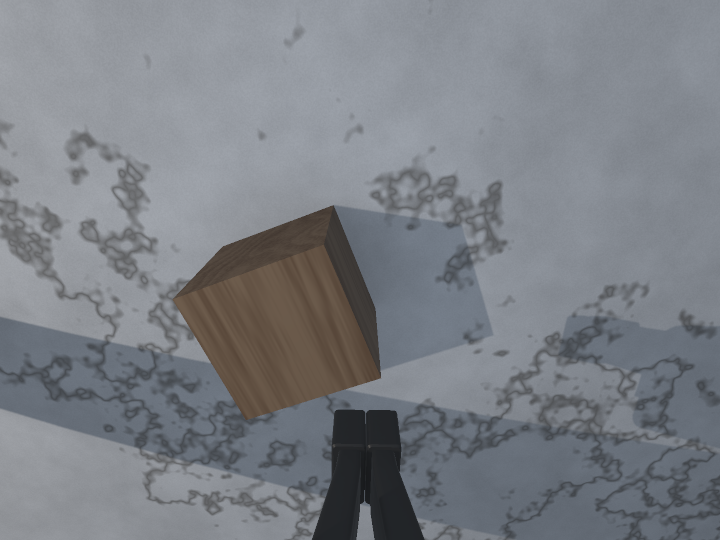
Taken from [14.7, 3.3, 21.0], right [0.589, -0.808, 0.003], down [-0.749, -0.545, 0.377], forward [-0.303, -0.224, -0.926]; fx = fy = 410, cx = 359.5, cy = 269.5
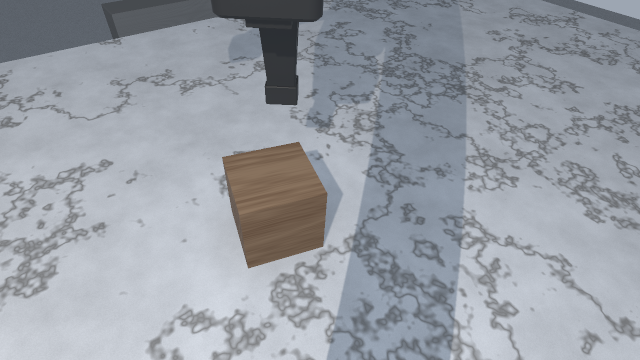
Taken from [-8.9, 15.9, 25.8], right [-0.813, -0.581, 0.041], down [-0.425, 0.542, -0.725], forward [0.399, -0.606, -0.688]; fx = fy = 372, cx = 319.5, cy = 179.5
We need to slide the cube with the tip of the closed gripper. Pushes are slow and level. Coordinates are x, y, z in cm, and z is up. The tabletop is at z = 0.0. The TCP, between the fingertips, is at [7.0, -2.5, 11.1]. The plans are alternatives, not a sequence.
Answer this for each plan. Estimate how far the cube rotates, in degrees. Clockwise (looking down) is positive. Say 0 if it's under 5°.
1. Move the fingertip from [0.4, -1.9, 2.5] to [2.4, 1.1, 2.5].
29
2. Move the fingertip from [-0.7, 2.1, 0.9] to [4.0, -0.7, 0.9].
-36
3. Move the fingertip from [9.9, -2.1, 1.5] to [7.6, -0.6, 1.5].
0
